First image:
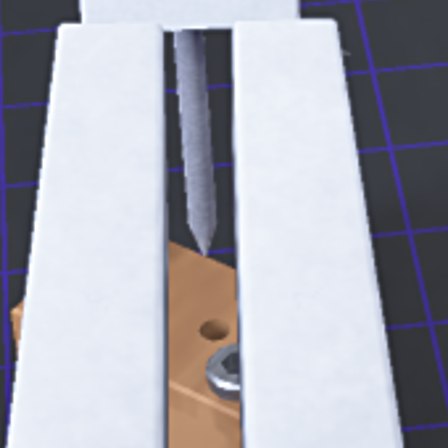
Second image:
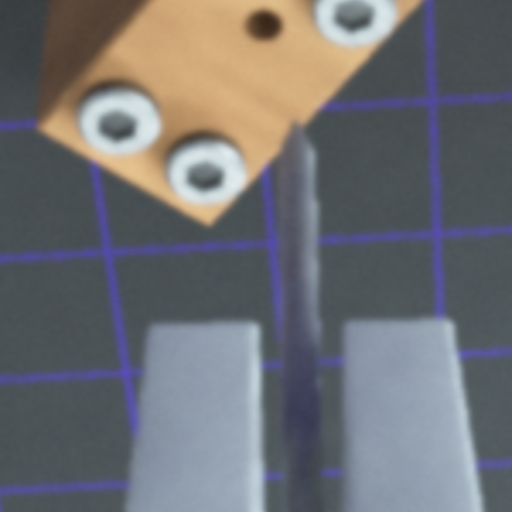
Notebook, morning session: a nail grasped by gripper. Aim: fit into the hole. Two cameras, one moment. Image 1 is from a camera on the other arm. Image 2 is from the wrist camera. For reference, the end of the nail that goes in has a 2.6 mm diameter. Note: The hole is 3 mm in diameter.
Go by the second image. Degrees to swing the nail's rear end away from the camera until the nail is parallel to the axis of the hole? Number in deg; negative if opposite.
0
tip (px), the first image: [205, 254]
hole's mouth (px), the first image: [215, 330]
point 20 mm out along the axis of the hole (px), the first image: [202, 170]
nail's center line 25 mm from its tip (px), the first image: [188, 38]
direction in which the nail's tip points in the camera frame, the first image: [0.05, 0.79, 0.61]
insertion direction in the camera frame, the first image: [0.05, 0.79, 0.61]
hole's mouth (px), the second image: [263, 25]
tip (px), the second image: [295, 121]
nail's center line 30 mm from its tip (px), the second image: [300, 402]
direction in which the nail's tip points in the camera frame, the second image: [-0.03, -0.69, 0.72]
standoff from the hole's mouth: 11.8 mm
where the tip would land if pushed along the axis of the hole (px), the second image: [293, 28]
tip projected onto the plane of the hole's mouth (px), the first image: [212, 346]
